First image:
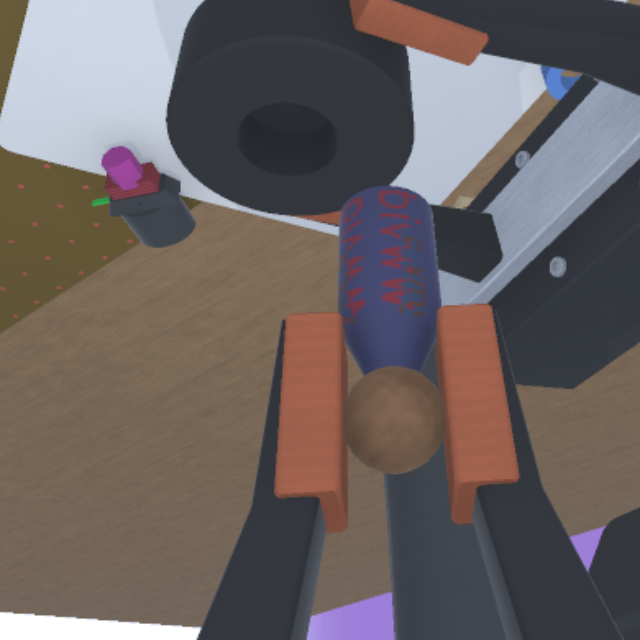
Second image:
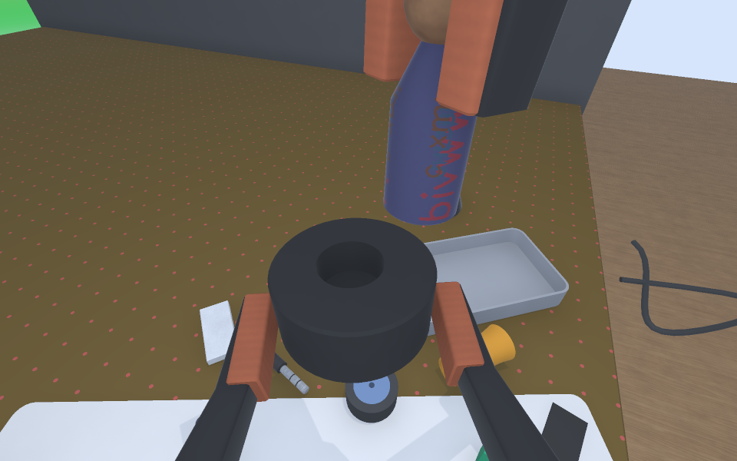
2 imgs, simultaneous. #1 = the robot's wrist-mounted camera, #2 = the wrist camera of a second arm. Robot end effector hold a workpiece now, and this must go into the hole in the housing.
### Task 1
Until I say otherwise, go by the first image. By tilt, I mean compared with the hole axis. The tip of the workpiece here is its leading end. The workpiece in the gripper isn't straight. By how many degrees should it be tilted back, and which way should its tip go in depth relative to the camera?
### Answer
3°, tip toward the camera
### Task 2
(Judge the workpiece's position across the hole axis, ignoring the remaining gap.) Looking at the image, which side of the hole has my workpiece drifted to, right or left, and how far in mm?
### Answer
Right, 17.1 mm
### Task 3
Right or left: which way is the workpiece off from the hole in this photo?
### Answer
It's off to the right.
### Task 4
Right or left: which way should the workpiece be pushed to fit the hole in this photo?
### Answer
It should be pushed to the left.
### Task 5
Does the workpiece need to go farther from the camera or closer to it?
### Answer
Farther from the camera, by 9.1 mm.
